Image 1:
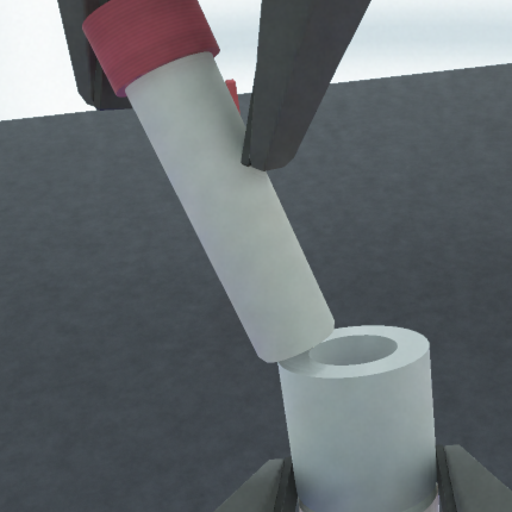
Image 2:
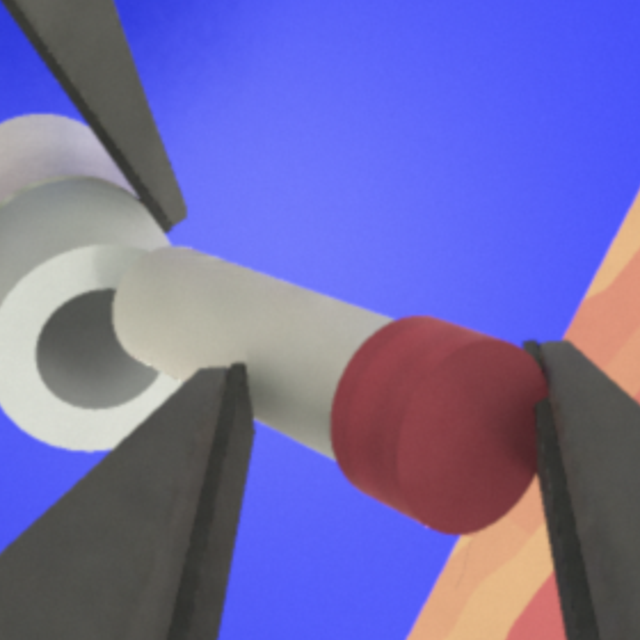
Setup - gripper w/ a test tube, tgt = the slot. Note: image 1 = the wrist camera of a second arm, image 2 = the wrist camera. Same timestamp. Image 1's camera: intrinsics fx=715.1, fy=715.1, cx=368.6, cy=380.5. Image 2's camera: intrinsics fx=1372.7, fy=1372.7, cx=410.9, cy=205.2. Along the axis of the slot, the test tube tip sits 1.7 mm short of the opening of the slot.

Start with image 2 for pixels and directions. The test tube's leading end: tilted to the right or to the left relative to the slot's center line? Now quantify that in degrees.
Left, 18 deg

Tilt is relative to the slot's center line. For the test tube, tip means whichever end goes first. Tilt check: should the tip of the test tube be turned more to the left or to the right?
right

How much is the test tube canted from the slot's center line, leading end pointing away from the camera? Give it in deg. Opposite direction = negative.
1

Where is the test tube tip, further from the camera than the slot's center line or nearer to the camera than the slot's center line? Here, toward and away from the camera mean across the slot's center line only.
Nearer

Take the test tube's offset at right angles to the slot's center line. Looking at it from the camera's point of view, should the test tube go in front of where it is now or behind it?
behind
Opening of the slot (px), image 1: [353, 349]
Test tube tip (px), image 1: [299, 344]
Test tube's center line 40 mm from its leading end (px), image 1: [155, 45]
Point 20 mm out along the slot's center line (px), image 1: [337, 201]
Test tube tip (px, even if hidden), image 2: [164, 303]
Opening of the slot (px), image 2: [102, 349]
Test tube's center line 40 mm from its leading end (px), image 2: [435, 419]
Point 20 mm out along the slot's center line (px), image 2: [142, 448]
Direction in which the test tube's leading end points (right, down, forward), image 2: [-0.61, -0.15, 0.78]
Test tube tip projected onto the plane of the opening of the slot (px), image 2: [160, 296]
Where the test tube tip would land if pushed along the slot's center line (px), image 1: [301, 356]

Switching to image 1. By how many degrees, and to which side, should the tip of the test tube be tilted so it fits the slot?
18° to the left

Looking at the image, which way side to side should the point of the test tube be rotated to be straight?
Left

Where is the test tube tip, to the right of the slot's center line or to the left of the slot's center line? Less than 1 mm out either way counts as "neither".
Left
